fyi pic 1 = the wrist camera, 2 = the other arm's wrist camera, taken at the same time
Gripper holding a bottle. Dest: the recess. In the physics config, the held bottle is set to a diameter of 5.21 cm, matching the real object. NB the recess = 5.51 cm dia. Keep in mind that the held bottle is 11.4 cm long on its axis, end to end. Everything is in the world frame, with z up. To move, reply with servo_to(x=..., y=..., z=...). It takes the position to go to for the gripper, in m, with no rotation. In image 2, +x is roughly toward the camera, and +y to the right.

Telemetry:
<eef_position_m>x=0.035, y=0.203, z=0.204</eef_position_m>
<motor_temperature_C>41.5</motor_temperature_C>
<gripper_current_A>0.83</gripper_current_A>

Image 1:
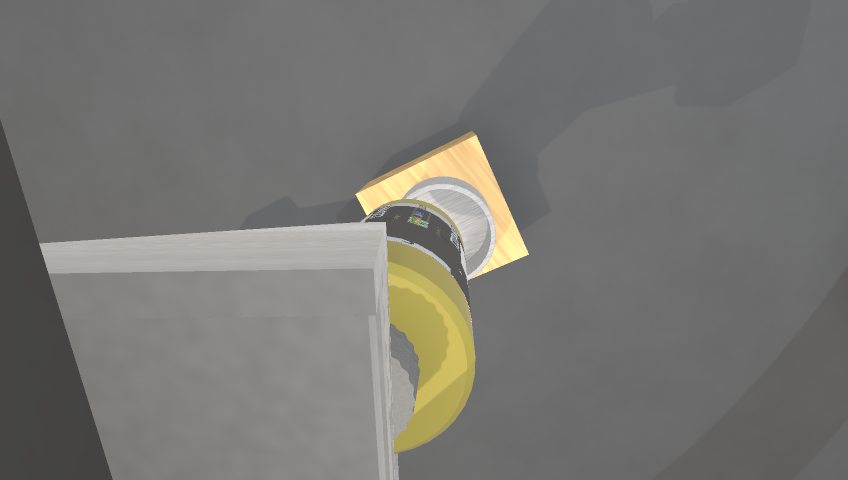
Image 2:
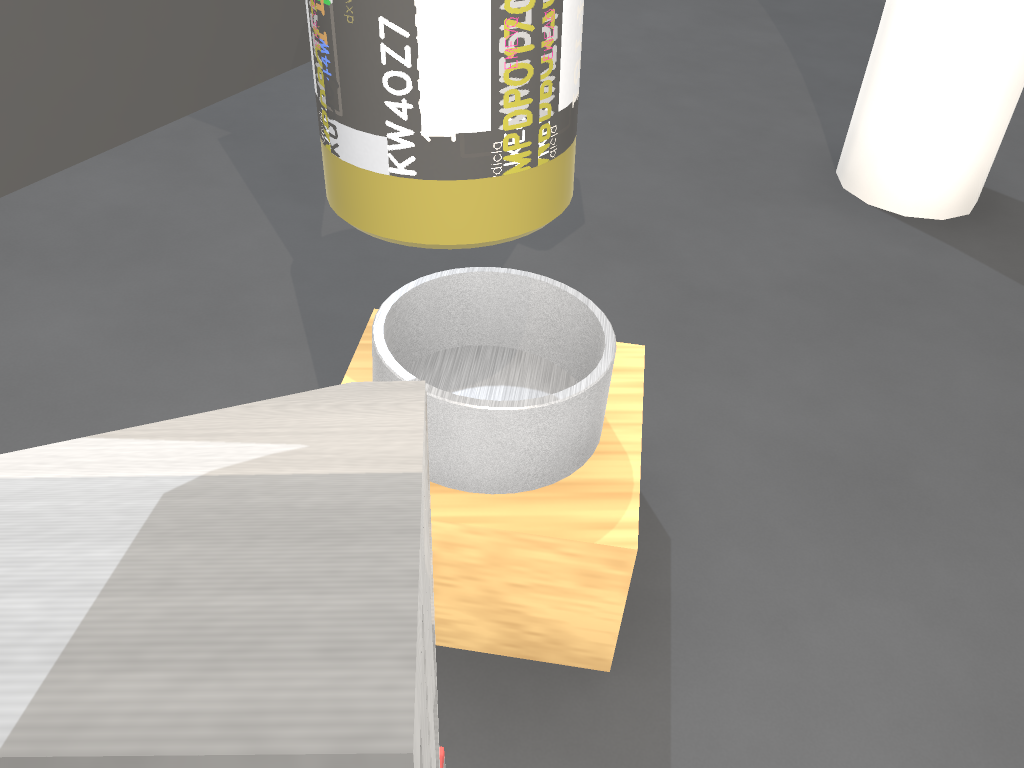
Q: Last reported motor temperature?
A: 41.5 C
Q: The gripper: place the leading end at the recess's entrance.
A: servo_to(x=0.024, y=0.214, z=0.163)
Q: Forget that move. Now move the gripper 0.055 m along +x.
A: servo_to(x=0.090, y=0.203, z=0.204)
